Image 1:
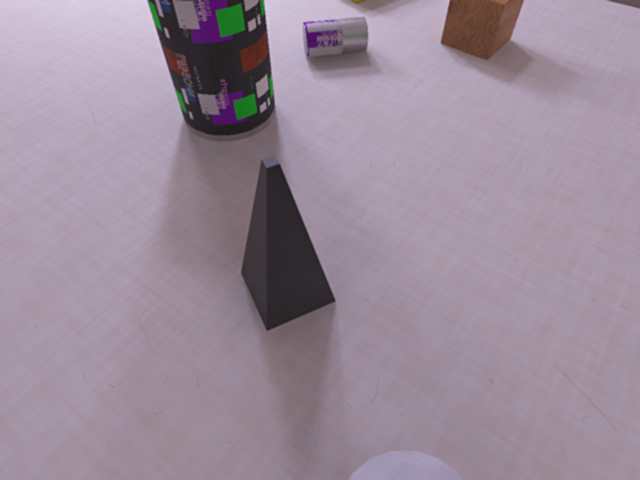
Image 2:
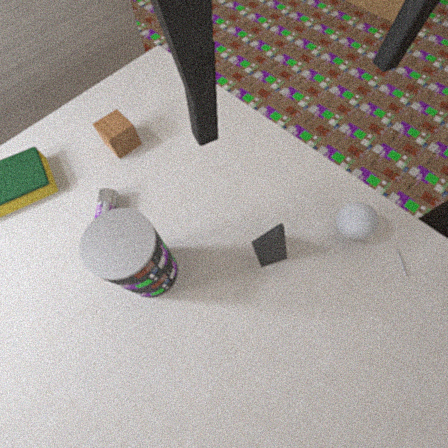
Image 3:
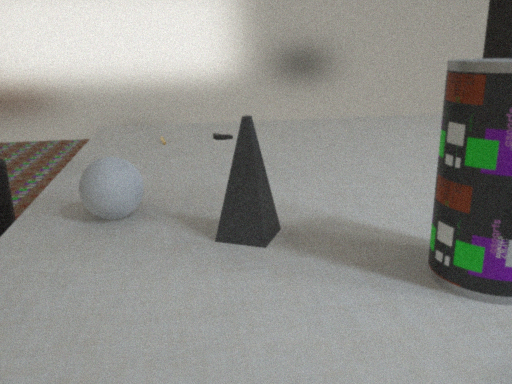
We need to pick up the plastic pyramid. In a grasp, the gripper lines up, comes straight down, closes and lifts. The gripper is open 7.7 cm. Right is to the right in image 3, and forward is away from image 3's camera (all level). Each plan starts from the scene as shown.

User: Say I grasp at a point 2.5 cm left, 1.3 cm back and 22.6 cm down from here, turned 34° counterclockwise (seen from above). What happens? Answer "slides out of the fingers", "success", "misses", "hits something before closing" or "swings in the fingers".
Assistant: slides out of the fingers

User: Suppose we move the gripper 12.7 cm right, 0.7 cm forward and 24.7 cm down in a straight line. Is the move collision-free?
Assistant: Yes

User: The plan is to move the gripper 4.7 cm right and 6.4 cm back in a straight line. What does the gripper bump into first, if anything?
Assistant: Nothing

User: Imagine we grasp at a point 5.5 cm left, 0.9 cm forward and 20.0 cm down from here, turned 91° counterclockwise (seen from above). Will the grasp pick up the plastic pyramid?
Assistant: No.

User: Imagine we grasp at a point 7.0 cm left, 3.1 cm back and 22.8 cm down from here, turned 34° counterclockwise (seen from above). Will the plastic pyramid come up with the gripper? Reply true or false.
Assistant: false

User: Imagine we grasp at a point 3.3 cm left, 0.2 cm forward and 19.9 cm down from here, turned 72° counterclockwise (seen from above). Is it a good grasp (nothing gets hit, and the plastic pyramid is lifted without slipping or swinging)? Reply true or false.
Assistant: true
